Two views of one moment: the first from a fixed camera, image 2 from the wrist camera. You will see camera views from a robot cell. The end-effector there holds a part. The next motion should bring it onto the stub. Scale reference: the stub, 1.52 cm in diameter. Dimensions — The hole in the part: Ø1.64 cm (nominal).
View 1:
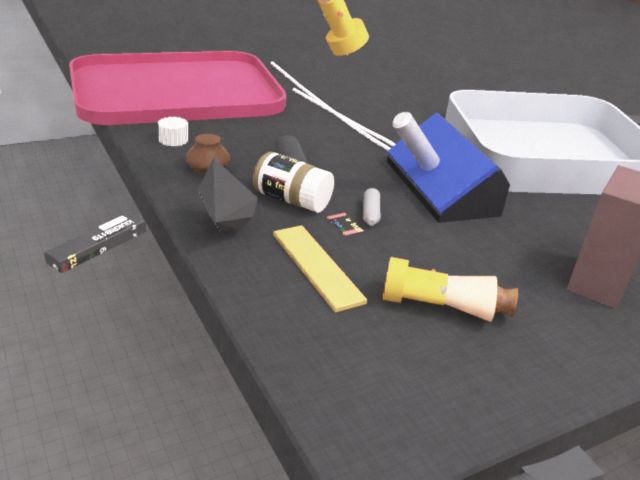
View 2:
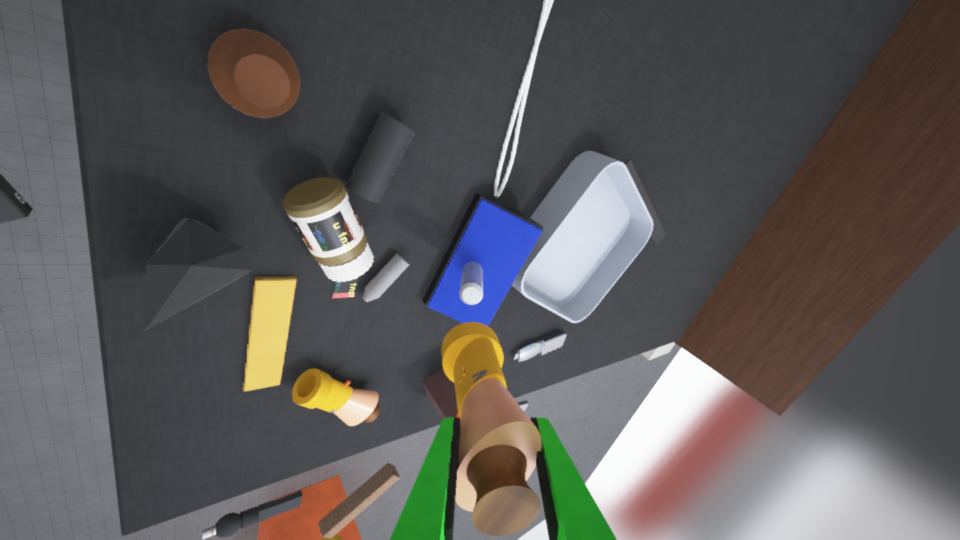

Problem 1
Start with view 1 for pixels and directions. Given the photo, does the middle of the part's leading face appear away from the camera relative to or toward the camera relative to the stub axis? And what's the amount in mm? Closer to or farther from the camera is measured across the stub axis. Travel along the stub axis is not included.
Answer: away, 2.5 mm
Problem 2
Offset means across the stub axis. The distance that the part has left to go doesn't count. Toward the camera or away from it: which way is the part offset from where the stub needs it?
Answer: Away
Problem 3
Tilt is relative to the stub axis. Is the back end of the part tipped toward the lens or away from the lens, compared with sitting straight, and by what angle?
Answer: Away from the lens, 2°
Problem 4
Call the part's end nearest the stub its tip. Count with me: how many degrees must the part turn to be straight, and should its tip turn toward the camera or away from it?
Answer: 2 degrees, away from the camera.
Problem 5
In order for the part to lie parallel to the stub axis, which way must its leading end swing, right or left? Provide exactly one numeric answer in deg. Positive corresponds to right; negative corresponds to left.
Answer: 8
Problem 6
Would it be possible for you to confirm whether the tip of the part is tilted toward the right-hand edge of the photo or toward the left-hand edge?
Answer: It is tilted toward the left-hand edge.
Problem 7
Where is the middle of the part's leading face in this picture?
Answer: (350, 44)
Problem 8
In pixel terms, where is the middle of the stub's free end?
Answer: (400, 118)
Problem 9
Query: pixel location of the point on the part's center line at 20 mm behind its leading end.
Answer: (338, 17)
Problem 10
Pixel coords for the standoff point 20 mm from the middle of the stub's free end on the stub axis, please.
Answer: (387, 98)
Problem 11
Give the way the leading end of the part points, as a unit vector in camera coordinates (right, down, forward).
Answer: [0.42, 0.68, 0.60]
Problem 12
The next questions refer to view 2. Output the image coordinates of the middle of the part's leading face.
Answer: (470, 347)
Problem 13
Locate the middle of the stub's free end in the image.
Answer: (471, 295)
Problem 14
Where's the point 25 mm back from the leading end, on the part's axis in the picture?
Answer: (478, 382)
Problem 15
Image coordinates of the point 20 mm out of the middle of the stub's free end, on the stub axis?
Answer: (470, 307)
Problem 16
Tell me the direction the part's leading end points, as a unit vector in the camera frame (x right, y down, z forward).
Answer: [-0.15, -0.34, 0.93]
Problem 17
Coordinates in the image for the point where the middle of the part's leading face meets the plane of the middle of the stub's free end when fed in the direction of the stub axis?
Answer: (472, 291)
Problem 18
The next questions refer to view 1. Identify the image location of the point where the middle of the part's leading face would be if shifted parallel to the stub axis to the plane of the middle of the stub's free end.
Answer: (398, 116)
